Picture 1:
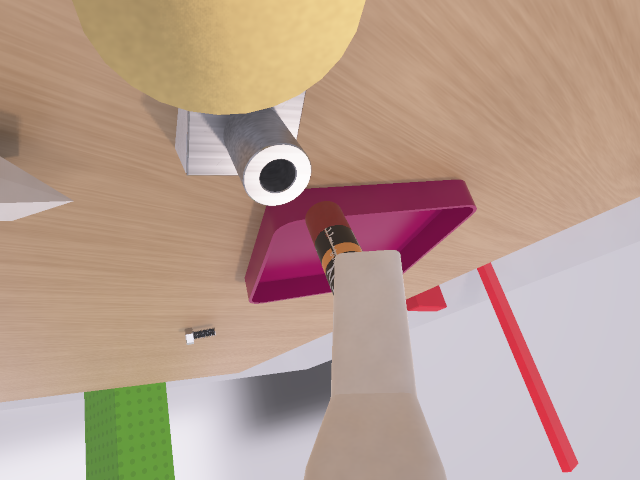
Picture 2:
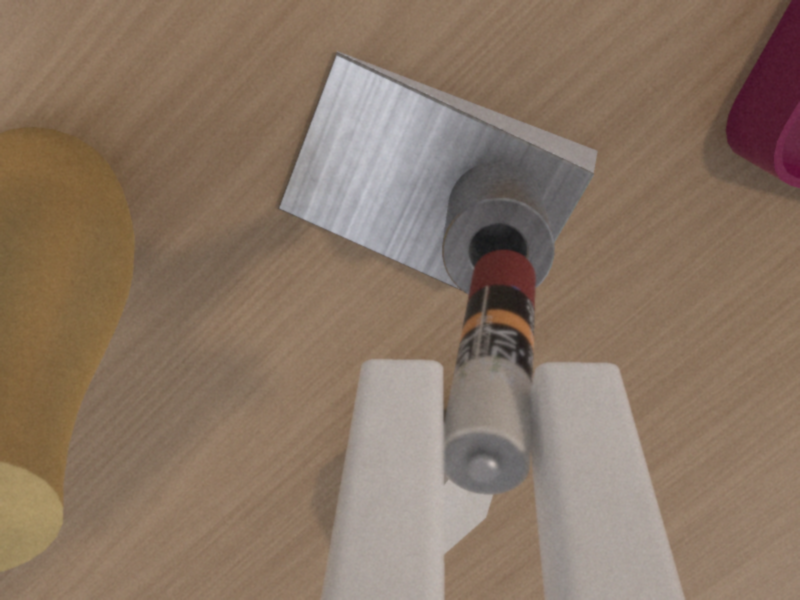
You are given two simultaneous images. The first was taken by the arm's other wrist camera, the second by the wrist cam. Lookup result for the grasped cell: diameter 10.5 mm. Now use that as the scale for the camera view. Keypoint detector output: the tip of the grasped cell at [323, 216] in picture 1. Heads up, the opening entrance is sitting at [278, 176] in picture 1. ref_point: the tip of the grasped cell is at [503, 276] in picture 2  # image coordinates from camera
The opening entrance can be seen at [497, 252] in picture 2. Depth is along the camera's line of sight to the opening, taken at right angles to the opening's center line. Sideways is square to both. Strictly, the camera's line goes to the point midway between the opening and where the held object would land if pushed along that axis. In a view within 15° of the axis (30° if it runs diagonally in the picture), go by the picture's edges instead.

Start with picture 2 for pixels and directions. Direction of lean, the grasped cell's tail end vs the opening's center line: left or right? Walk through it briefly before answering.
Tip at [503, 276]
30 mm back along its center line: [491, 388]
If it were straight, that would be at [510, 368]
The difference has a component of 20.4 px left
At about 7.75 px/mm, that's 20.4 / 7.75 = 2.6 mm
Its tail end leans asin(2.6 / 30) = 5° that way, so its tip points right
So: Left
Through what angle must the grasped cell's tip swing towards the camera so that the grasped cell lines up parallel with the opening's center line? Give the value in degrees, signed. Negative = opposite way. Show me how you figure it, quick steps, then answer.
If it were straight, the grasped cell would be seen about 23° from end-on
It's seen about 29° from end-on
Its tail end leans 29 - 23 = 6° away from the camera, so its tip points towards the camera
So: -6
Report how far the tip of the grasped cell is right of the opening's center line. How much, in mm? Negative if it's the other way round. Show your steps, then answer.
Tip at [503, 276], opening at [497, 252]
Gap along the axis ≈ 25.1 mm
Pushed straight in, it lands at [500, 227]
Its miss has a component of 4.2 px right
Scale that way ≈ 5.03 px/mm
Offset = 4.2 / 5.03 = 0.8 mm
So: 0.8
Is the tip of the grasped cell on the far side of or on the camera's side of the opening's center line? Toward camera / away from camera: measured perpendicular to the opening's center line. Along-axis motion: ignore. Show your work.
Picture 2: tip at [503, 276], opening at [497, 252]
Picture 1: tip at [323, 216], opening at [278, 176]
Let g be the gap along the axis, d the offset away from picture 2's camera, and s the offset to the right in picture 2
s ≈ 0.8 mm
In picture 2 it looks 4.1 mm out along the axis: 0.36 g + 0.93 d - 0.01 s = 4.1
In picture 1 it looks 15.5 mm out along the axis: 0.58 g - 0.06 d + 0.81 s = 15.5
Solving: g = 25.1 mm, d = -5.3 mm
So: Camera's side
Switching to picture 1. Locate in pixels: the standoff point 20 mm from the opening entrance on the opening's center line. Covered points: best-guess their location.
[299, 212]
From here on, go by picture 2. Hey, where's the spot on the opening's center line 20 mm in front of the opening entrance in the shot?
[500, 293]
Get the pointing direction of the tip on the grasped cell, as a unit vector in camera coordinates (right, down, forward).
[0.18, -0.52, 0.84]
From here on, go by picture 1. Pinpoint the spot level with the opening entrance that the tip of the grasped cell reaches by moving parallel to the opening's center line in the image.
[294, 171]
